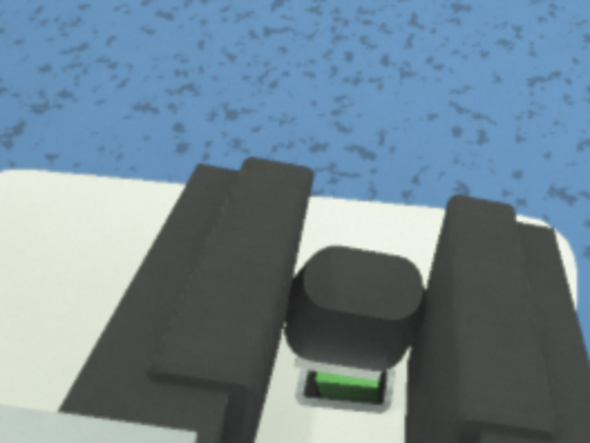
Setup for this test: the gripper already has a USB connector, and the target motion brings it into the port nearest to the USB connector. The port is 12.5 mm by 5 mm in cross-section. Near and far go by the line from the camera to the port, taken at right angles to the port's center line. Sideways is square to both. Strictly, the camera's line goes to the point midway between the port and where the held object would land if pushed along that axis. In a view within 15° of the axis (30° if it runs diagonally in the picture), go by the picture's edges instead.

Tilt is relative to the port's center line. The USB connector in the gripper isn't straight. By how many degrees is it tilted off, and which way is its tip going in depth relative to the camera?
5°, tip away from the camera
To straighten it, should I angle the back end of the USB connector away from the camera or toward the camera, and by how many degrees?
Away from the camera, 5 degrees
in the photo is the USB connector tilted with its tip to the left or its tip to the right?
left
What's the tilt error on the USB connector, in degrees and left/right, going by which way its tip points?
10° left
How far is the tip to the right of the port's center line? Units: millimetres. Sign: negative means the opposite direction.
0.1
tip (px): (338, 357)
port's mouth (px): (345, 383)
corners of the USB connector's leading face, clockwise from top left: (300, 335), (382, 348), (377, 381), (293, 368)
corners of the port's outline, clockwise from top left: (309, 362), (388, 370), (383, 405), (302, 397)
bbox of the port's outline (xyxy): [302, 362, 388, 405]
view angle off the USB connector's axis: 16 deg
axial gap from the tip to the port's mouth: 12.3 mm
